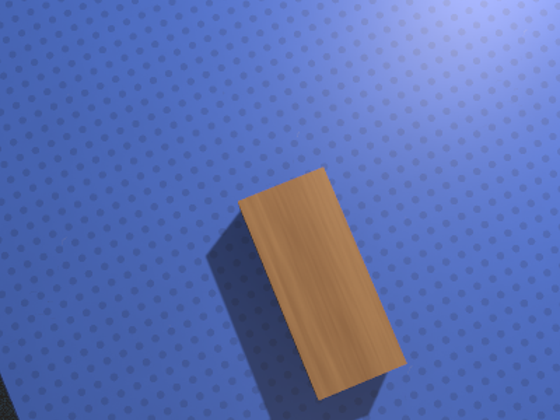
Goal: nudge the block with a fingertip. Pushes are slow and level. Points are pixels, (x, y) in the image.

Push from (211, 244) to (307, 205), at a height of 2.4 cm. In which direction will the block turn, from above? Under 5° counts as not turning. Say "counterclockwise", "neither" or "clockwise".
clockwise

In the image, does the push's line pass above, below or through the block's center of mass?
Above it

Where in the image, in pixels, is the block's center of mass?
(318, 282)

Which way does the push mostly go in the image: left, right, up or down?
right
